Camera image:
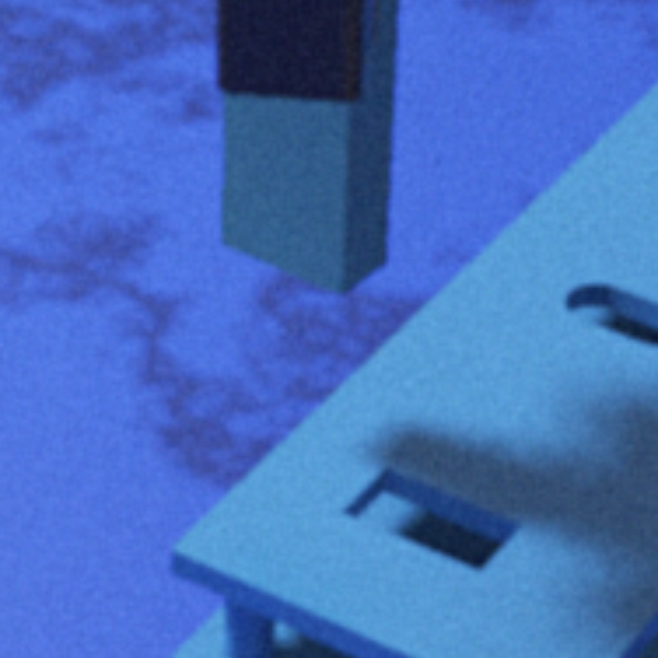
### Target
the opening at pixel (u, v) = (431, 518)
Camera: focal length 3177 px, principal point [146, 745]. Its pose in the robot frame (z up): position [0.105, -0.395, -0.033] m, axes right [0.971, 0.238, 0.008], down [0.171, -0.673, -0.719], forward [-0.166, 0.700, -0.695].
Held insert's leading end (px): [303, 255]
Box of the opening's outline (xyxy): [340, 467, 523, 572]
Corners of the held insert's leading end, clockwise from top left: [220, 245], [267, 215], [387, 264], [341, 296]
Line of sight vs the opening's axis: 50 degrees
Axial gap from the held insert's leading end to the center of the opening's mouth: 20.1 mm
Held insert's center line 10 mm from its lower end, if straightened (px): [308, 163]
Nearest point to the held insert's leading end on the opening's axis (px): [447, 344]
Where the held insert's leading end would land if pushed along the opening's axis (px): [295, 427]

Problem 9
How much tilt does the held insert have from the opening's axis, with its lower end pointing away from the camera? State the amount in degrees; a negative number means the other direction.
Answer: -4

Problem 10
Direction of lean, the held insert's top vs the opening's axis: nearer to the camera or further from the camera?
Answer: Further

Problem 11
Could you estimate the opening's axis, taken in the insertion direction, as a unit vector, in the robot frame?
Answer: [0.00, 0.00, -1.00]

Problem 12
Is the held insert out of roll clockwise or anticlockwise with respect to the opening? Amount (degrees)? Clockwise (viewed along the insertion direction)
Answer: Clockwise, 6 degrees

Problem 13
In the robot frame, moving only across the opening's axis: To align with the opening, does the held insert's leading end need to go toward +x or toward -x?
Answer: +x

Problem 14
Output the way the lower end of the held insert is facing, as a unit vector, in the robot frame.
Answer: [0.03, -0.07, -1.00]

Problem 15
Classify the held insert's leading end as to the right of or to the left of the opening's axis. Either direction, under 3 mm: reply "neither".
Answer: Left

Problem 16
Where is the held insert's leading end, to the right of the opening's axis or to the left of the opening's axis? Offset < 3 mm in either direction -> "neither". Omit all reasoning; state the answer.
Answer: Left

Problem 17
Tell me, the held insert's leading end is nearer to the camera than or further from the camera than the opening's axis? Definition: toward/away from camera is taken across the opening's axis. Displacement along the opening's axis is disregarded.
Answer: Further

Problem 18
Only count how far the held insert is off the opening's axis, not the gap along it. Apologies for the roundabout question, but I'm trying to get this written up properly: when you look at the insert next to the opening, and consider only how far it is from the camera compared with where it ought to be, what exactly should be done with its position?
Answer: Move it closer to the camera

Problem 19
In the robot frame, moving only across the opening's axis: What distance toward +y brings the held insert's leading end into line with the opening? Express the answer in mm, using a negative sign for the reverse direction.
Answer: -10.2

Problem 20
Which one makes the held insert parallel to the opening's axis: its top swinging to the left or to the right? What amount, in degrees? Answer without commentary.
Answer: Right, 1 degree
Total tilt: 4 degrees
